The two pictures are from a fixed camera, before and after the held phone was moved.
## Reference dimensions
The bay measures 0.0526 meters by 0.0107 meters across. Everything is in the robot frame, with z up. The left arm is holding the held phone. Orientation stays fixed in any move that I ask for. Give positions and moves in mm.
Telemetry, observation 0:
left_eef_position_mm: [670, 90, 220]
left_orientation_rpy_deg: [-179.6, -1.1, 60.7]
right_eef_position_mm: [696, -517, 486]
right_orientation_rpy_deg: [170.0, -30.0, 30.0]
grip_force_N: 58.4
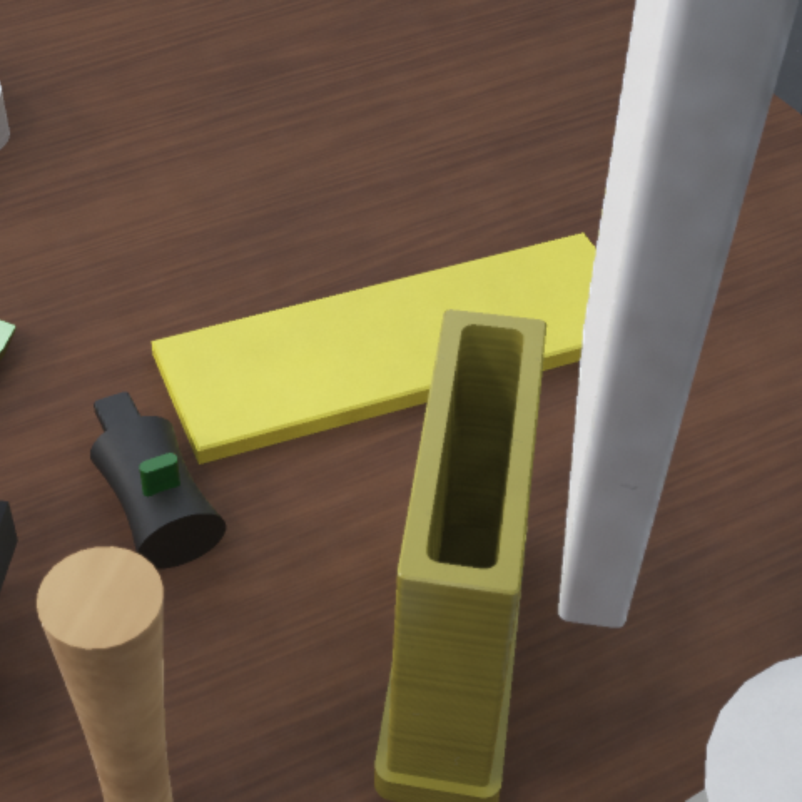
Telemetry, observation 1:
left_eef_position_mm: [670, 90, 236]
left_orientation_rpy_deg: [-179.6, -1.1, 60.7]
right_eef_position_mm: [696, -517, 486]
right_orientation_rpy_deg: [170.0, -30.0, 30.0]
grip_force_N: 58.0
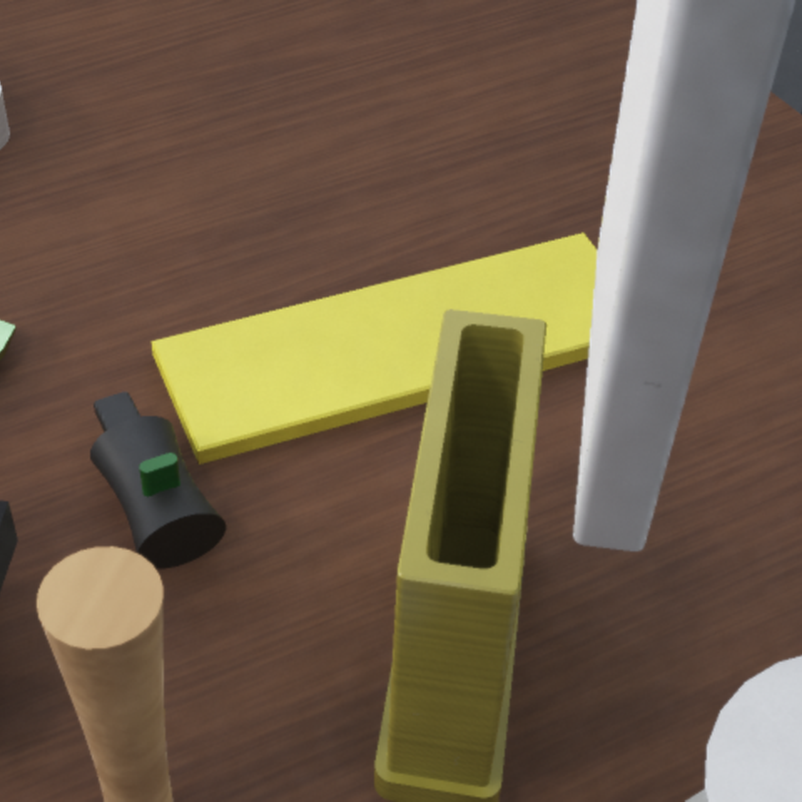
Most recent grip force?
58.0 N
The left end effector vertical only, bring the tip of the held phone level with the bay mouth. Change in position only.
[0, 0, -29]
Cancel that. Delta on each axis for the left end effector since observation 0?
[0, 0, 16]
